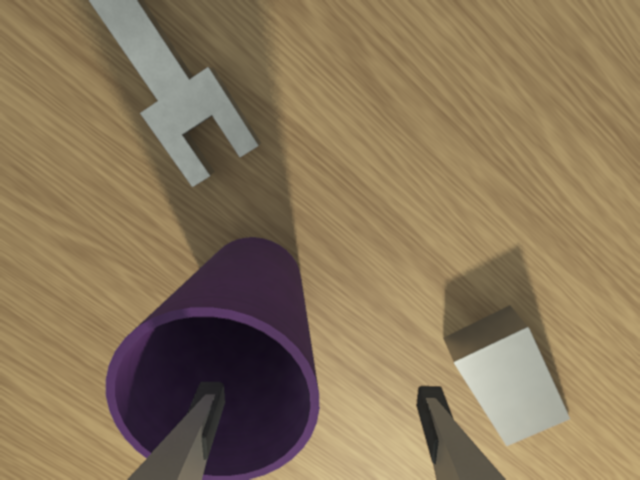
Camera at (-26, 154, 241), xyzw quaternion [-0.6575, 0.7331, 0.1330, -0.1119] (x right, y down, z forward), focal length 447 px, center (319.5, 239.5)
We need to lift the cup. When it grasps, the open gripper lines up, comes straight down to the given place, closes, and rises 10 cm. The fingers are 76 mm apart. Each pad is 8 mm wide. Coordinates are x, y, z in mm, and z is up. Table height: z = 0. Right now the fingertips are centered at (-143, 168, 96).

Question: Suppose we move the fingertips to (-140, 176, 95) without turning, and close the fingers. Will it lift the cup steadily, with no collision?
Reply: Yes

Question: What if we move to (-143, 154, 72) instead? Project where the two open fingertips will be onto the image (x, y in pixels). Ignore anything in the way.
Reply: (266, 355) and (437, 357)

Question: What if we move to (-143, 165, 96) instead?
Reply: (233, 392) and (425, 395)

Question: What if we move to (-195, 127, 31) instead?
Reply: (335, 385) and (469, 387)

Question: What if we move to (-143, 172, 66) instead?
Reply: (230, 350) and (395, 353)

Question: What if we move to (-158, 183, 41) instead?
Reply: (223, 349) and (368, 352)
